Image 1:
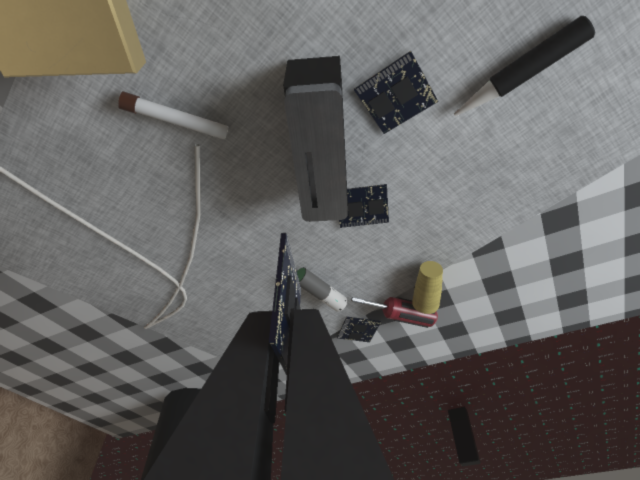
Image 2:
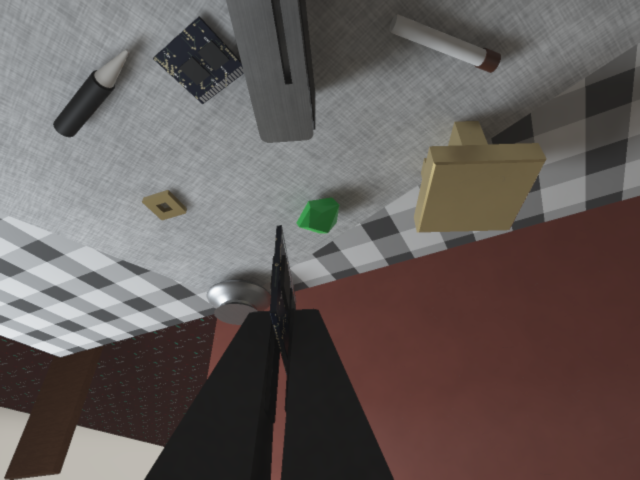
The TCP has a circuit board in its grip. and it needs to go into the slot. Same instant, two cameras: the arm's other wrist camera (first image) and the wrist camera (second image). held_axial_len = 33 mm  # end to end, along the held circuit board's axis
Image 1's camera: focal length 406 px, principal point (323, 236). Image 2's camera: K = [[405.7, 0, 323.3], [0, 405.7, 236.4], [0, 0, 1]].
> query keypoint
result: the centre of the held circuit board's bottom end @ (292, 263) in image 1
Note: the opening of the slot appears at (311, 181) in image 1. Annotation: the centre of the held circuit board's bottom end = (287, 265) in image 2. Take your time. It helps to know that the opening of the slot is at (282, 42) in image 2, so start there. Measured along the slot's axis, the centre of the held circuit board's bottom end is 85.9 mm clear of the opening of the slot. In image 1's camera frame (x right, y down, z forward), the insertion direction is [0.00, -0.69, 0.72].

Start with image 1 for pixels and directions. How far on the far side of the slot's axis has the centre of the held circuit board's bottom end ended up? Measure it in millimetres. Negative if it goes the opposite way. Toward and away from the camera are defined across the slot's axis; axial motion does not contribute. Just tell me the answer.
-29.7
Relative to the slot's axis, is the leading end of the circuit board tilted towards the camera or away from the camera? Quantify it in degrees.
11° towards
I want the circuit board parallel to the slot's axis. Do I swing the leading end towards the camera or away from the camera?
Away
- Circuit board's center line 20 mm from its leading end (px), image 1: (287, 321)
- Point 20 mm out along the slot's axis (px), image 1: (310, 205)
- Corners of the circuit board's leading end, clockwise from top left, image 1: (280, 232), (286, 232), (301, 288), (296, 288)
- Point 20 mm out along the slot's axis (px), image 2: (279, 69)
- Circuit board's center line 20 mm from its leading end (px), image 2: (285, 314)
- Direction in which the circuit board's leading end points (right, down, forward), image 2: [-0.04, -0.65, 0.76]
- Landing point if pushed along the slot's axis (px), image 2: (295, 108)
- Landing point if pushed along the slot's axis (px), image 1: (302, 129)
